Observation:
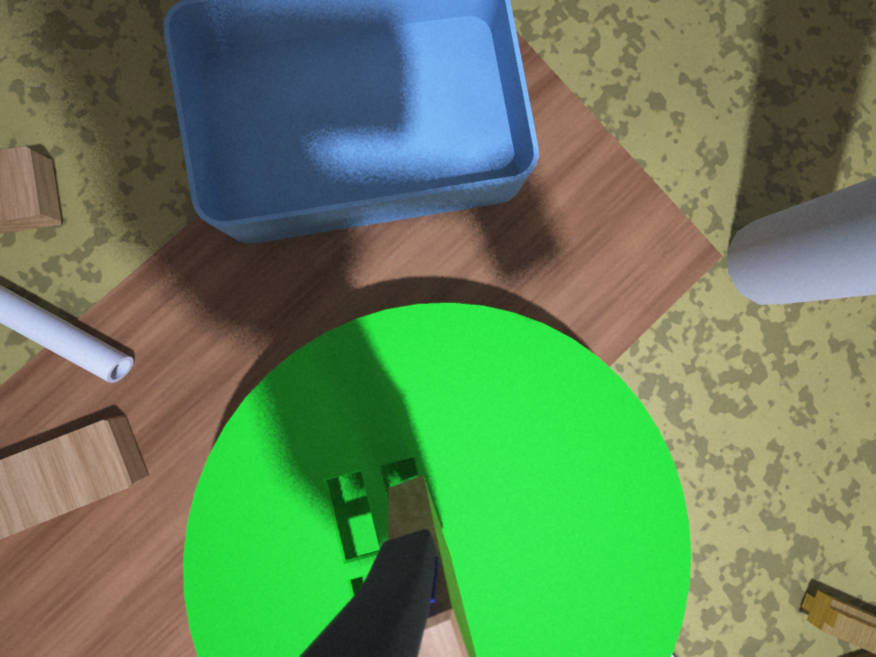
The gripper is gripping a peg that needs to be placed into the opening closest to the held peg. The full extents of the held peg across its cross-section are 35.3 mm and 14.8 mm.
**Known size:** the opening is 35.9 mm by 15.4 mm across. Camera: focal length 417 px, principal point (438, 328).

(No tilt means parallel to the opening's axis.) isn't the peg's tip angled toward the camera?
yes

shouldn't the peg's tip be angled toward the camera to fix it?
no

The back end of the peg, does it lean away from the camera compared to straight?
Yes

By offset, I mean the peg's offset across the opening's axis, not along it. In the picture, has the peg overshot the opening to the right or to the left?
It has overshot to the right.

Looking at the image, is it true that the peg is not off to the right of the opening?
No

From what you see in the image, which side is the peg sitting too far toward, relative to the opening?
The right

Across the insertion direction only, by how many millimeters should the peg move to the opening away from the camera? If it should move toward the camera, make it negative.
-1.8 mm

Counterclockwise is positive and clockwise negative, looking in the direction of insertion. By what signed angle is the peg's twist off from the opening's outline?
+5°

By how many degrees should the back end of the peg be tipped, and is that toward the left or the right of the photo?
3°, toward the left.

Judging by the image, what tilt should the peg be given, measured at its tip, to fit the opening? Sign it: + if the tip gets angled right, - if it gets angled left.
3°

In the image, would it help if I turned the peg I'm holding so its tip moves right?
Yes
